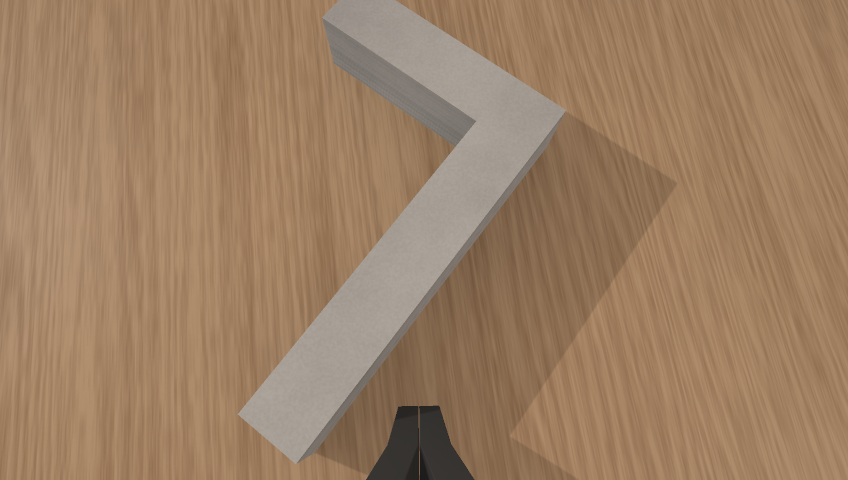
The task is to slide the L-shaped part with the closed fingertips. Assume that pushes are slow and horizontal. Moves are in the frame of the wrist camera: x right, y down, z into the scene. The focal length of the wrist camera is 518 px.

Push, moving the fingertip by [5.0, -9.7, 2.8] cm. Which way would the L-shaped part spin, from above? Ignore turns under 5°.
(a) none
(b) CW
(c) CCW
a
